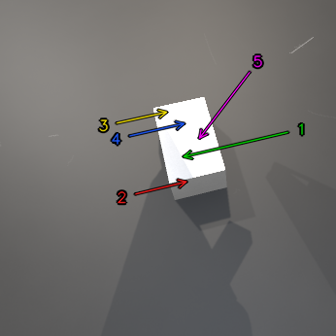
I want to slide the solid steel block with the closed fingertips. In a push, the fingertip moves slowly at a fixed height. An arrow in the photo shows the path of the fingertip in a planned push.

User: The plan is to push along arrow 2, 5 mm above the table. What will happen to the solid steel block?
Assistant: It slides, and turns counterclockwise by about 30° (seen from above).
